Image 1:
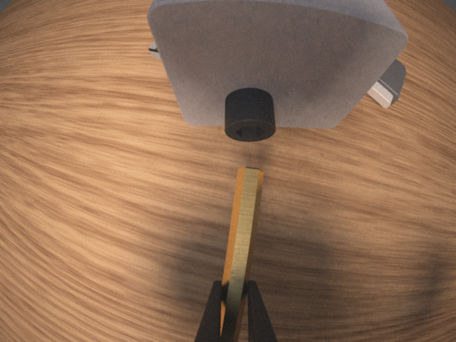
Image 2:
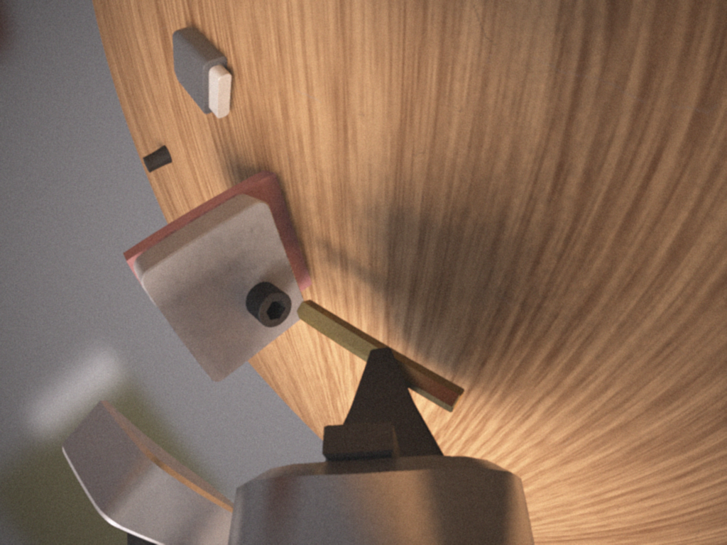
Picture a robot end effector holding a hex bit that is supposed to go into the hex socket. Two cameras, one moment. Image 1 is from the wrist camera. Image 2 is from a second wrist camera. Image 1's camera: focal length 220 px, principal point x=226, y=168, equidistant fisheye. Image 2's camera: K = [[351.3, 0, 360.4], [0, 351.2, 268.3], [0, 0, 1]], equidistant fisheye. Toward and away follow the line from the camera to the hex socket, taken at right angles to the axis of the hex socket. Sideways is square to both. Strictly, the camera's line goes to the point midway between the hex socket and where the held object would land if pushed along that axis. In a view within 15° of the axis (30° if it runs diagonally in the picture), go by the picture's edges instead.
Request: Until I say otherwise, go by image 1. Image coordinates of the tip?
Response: x=251, y=169
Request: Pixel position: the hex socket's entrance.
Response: x=250, y=132
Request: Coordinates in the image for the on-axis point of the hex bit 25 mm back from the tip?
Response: x=241, y=243
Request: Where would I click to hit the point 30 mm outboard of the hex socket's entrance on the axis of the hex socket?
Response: x=252, y=229
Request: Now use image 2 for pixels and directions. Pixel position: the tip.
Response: x=303, y=308
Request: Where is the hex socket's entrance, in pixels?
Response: x=276, y=310
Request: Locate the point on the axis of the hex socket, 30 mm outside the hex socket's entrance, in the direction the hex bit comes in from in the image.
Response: x=321, y=345
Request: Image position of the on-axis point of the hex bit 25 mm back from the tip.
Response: x=351, y=338
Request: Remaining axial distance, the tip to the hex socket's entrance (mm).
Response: 10.0 mm
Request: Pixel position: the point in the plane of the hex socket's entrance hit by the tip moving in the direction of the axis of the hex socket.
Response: x=289, y=298
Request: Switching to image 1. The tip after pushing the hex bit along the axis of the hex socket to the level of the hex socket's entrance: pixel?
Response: x=250, y=141
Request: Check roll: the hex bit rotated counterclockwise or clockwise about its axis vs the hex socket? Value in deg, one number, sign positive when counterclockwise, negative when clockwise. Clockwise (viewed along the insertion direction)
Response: 0
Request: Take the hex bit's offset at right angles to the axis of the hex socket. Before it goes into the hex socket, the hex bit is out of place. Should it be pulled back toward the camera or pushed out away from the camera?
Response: Pulled back
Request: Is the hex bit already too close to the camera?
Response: No
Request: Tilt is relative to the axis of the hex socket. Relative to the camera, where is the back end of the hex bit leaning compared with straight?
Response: Away from the camera
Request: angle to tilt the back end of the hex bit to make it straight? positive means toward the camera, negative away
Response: +5°
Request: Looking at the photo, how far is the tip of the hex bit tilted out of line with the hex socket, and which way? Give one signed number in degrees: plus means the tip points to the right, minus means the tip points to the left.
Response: 8°
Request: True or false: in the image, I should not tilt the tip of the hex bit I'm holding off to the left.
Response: False
